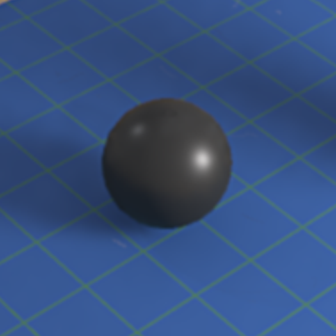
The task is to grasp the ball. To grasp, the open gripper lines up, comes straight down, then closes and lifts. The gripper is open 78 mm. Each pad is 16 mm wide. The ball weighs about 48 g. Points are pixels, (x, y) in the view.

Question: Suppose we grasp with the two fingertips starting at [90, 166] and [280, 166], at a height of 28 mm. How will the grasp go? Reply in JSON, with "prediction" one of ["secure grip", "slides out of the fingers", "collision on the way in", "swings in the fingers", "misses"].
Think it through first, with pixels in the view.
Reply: Way in: clear.
The fingers overlap it by 26 mm from their tips.
Width at the pads: 53 mm
Once gripped, the pads press on it about 5° from head-on.
Weight: about 48 g
Center of mass: [166, 163], 3 mm horizontally from the middle of where it's gripped
The pads can hold that.
Answer: {"prediction": "secure grip"}
